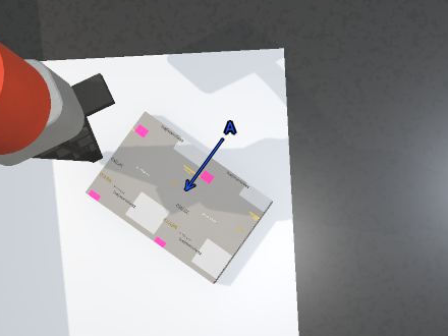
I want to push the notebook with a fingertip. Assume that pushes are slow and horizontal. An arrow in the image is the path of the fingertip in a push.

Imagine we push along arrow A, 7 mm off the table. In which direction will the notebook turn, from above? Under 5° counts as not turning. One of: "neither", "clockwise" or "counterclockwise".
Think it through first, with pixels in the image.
The push goes from (222, 139) to (186, 189).
In the image, it goes mostly down.
The center of mass is at (180, 197).
The push's line passes through the center of mass.
Pushing down, through the center of mass, slides it with almost no turn.
Answer: neither
